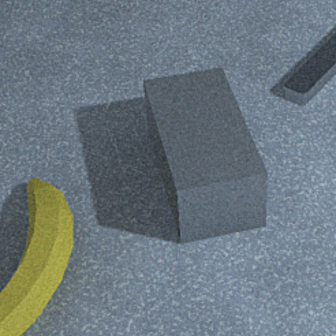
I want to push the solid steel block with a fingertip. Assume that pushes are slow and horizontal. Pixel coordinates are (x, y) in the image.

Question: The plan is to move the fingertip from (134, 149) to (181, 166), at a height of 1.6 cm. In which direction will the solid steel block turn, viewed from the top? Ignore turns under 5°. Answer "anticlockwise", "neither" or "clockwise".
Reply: anticlockwise
